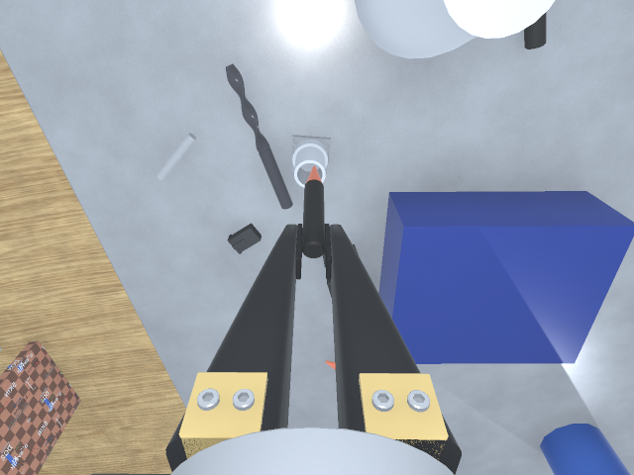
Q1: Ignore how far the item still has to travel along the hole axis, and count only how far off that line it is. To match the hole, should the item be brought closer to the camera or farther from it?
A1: Farther

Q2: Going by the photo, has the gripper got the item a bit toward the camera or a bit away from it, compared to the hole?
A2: A bit toward the camera, 6.1 mm.

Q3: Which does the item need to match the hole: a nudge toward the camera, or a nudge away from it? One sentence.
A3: It needs a nudge away from the camera.

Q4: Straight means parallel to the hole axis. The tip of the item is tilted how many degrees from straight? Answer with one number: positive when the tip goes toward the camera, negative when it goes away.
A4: +6.7°

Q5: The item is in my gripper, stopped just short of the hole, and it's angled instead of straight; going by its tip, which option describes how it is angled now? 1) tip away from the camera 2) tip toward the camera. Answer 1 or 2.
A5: 2

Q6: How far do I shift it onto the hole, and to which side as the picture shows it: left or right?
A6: 2.7 mm to the left

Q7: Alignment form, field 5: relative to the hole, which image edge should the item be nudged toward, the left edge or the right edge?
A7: Left edge
